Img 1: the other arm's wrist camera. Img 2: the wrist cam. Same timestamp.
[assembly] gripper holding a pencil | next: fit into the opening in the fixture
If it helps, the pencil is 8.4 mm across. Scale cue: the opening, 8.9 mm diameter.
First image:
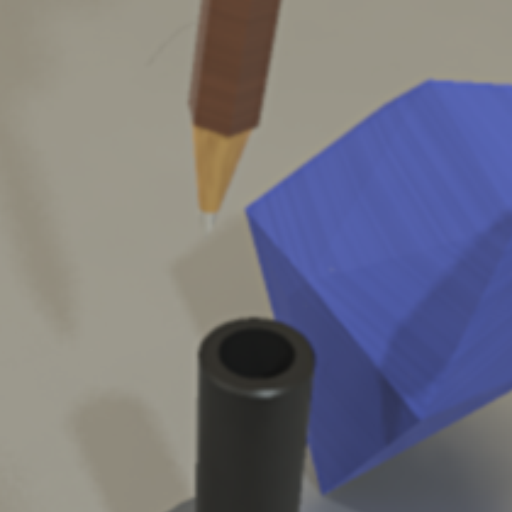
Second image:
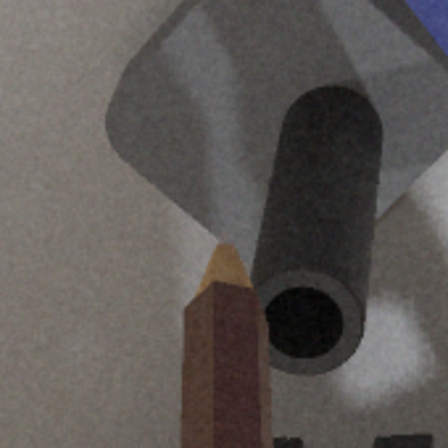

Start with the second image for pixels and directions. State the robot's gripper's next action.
Tilt the pencil's back end 6 degrees to the left, pivoting on its leading end. Move the pencil 10 mm to the right and 12 mm away from the viewer. Then guide it straight in.
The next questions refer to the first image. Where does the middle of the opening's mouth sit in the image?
[256, 353]
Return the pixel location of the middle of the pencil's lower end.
[204, 235]
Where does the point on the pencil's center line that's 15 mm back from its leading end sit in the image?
[220, 130]
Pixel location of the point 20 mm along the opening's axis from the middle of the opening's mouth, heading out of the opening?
[265, 209]
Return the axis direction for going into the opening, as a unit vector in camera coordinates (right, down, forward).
[-0.04, 0.73, 0.68]
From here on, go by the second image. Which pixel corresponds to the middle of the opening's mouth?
[303, 323]
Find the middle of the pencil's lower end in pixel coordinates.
[225, 234]
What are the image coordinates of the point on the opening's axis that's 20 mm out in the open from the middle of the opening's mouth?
[289, 413]
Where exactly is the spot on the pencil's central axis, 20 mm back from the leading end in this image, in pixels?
[226, 331]
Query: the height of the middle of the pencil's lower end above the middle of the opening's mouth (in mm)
6
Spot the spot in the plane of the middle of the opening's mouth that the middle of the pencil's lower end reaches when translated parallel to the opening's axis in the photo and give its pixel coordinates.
[231, 210]
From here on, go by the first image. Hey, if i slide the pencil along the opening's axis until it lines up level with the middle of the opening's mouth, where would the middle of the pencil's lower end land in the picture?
[203, 276]
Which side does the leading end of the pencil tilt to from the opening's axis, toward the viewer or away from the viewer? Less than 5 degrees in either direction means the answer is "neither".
neither
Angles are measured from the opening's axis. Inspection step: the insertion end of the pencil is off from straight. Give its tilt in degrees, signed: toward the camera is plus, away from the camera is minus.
-3°
